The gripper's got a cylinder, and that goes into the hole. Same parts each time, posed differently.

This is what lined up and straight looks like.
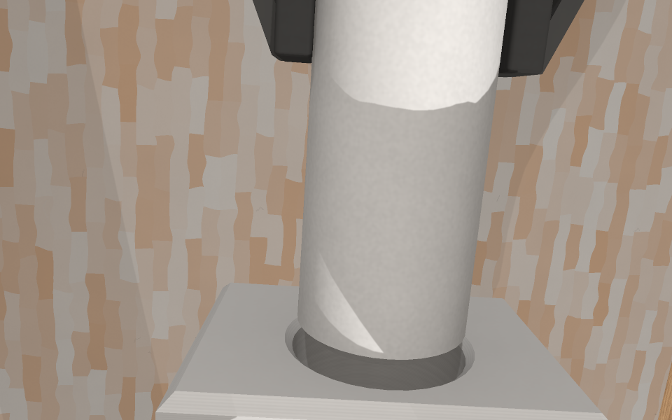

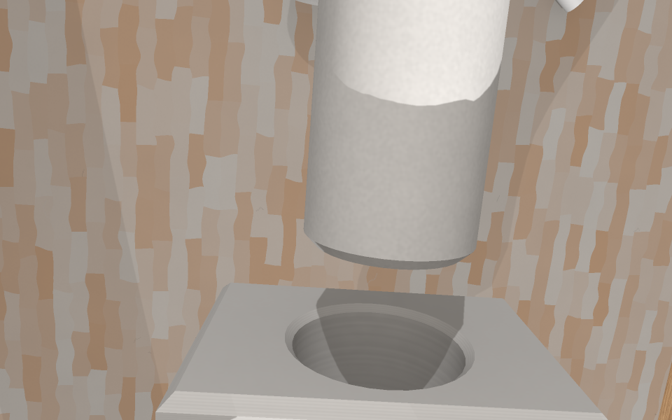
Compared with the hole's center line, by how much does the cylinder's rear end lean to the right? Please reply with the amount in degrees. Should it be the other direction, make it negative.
0

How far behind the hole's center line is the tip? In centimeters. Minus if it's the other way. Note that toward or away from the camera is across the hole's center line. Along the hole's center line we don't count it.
0.07

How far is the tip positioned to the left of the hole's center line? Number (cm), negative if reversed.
-0.01
